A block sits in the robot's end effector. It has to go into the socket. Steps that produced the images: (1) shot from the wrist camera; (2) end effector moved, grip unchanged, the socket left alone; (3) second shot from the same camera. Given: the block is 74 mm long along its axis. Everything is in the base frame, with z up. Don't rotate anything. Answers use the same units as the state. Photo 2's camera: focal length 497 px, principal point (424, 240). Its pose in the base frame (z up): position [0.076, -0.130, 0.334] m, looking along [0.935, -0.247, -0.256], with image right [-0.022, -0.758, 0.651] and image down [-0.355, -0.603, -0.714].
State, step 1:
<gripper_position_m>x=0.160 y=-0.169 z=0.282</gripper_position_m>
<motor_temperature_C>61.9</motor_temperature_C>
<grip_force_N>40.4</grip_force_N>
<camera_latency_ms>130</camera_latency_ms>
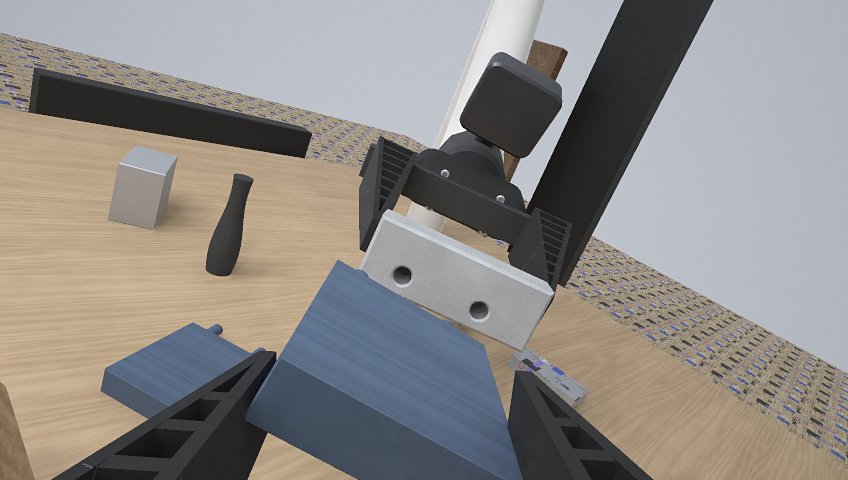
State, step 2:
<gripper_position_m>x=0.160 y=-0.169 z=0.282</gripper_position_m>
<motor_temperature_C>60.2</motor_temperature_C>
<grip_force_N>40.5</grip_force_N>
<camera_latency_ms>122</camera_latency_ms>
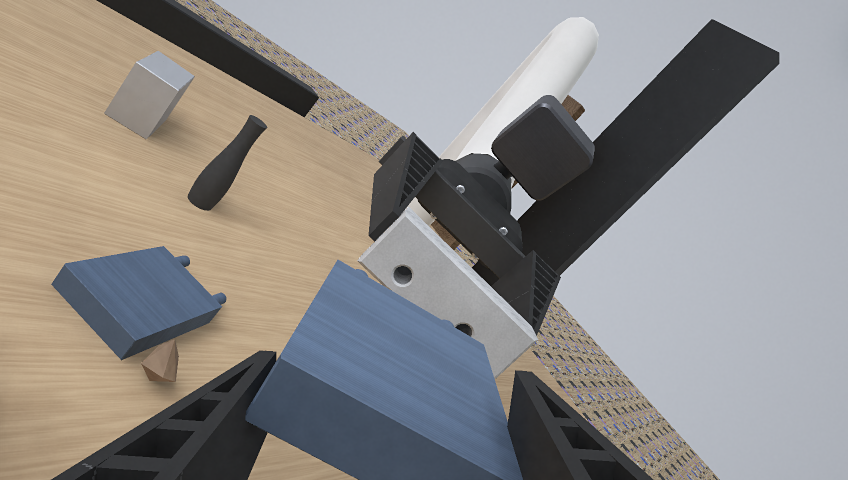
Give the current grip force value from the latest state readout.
40.5 N
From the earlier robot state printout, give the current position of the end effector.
x=0.160 y=-0.169 z=0.282
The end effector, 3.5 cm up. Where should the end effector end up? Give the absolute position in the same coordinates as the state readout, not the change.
x=0.160 y=-0.169 z=0.317
